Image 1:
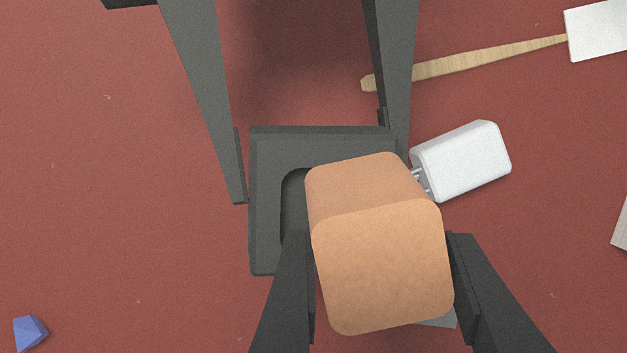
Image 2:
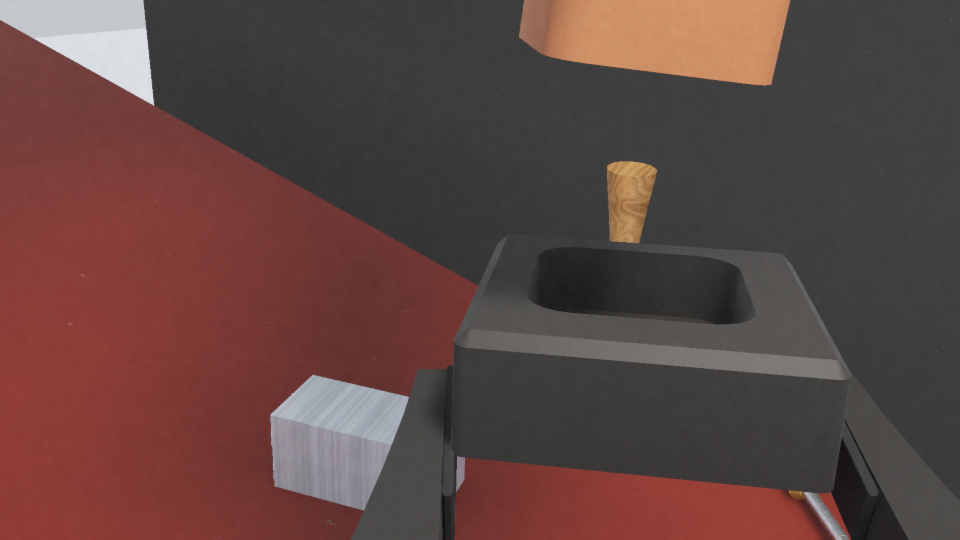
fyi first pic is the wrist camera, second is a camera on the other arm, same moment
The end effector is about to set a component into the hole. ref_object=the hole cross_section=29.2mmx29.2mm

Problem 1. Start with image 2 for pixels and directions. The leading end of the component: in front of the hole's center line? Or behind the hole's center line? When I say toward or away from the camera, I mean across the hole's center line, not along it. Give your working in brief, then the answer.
Image 2: tip at (636, 58), hole at (638, 281)
Image 1: tip at (359, 206), hole at (327, 213)
Let g be the gap along the axis, d the offset away from image 2's camera, and s the offset to the right in image 2
s ≈ -2.6 mm
In image 2 it looks 25.8 mm out along the axis: 0.95 g + 0.31 d = 25.8
In image 1 it looks 2.3 mm out along the axis: 0.35 g + 0.81 d - 0.48 s = 2.3
Solving: g = 31.1 mm, d = -12.1 mm
Answer: In front
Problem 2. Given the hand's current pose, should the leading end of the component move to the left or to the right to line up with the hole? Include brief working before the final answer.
Tip at (636, 58), hole at (638, 281)
Gap along the axis ≈ 31.0 mm
Pushed straight in, it lands at (616, 309)
Its miss has a component of 19.9 px to the left
Scale that way ≈ 7.69 px/mm
Offset = 19.9 / 7.69 = 2.6 mm
Answer: Right
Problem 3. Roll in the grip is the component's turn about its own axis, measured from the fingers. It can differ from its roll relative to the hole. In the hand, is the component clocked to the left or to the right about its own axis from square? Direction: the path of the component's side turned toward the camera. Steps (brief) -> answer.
Across its tip, its midline runs from (528, 44) to (741, 72)
Square in the fingers, that would run from (528, 42) to (747, 75)
So it's rolled about 14° to the right
Answer: Right
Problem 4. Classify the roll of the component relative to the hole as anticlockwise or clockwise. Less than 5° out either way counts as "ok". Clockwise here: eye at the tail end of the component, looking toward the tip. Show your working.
Across its tip, its midline runs from (528, 44) to (741, 72)
Matched to the hole, that would run from (528, 42) to (747, 75)
So it's rolled about 14° anticlockwise
Answer: Anticlockwise
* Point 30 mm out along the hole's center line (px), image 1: (346, 248)
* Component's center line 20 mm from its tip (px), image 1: (370, 232)
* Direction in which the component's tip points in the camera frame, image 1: [-0.04, -0.25, 0.97]
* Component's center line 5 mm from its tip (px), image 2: (644, 14)
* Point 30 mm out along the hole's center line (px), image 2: (658, 58)
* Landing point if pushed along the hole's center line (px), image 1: (338, 176)
